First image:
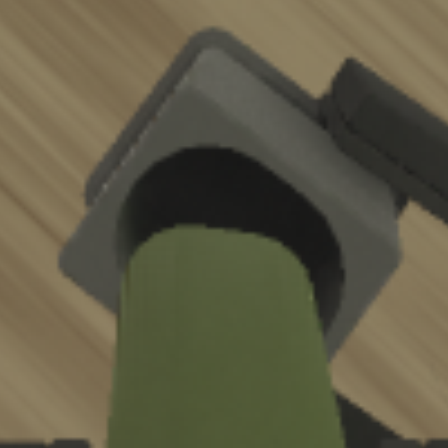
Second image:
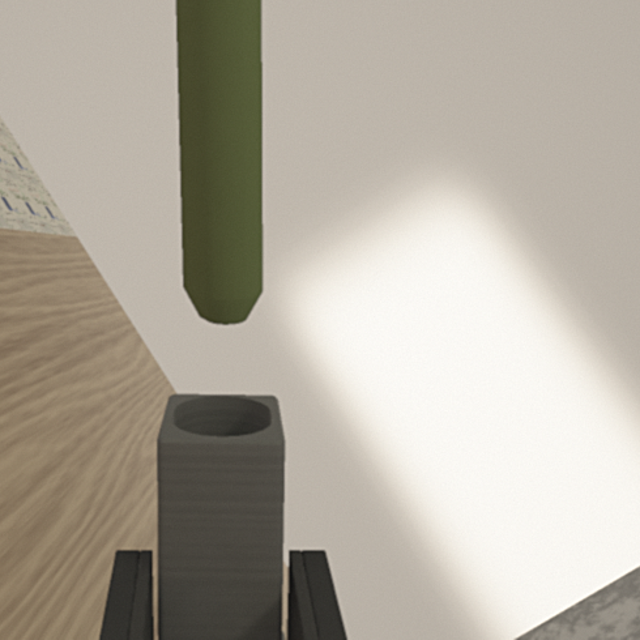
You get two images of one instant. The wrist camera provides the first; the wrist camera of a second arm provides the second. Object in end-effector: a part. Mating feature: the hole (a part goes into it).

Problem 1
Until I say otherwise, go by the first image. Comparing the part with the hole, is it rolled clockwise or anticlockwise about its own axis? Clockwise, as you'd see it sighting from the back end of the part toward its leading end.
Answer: anticlockwise

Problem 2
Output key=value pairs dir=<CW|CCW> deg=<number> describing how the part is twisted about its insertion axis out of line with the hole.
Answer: dir=CCW deg=29

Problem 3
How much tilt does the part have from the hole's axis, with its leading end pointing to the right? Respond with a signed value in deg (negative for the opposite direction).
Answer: -3

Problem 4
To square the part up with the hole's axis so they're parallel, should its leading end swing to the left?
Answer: no

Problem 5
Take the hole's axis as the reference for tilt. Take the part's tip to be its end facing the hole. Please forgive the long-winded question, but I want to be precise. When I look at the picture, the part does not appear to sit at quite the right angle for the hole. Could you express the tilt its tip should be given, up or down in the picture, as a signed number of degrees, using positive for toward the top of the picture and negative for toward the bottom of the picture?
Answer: -4°

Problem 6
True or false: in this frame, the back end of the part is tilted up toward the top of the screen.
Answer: False
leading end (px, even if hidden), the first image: (216, 286)
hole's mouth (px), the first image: (229, 258)
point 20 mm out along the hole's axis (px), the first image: (216, 307)
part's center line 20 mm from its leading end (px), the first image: (220, 365)
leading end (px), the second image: (222, 317)
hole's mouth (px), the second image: (222, 415)
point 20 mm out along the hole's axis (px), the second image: (223, 267)
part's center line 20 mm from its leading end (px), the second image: (220, 166)
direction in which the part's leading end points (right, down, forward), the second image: [0.02, 0.98, 0.21]
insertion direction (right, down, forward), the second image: [0.00, 0.99, 0.12]
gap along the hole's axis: 13.4 mm
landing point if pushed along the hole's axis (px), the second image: (222, 414)
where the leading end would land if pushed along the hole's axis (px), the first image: (224, 255)
